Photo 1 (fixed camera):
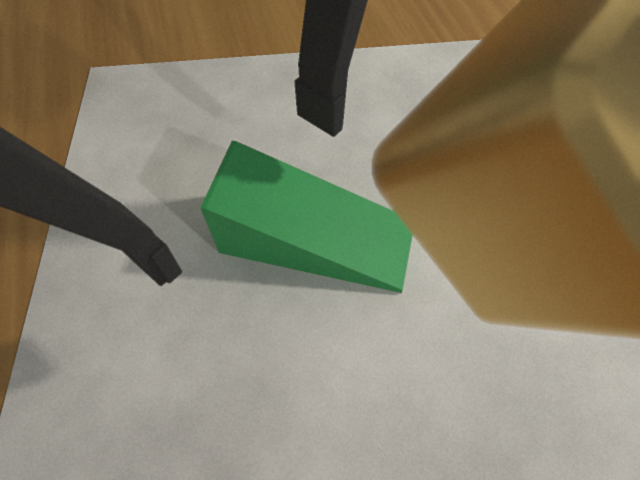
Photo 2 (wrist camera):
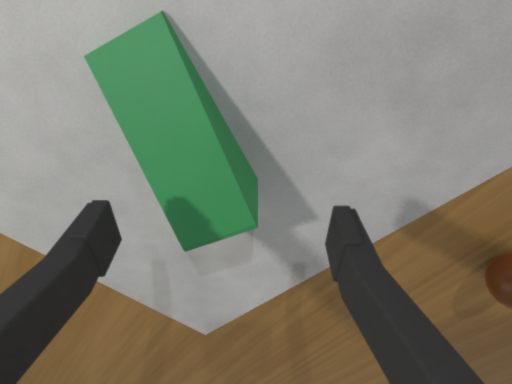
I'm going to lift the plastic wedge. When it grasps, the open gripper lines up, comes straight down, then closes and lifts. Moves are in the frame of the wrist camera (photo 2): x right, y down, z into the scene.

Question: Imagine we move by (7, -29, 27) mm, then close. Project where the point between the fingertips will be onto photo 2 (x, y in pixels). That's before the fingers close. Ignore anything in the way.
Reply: (246, 147)

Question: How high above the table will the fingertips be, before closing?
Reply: 7 mm

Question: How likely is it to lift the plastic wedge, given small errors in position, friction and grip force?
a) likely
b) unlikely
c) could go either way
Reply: b

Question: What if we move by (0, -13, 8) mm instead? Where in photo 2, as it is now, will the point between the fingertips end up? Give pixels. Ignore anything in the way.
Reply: (225, 183)

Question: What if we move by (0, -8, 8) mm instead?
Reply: (225, 199)

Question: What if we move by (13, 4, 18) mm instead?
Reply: (260, 228)

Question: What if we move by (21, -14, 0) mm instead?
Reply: (286, 179)

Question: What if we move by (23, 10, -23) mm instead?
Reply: (303, 271)
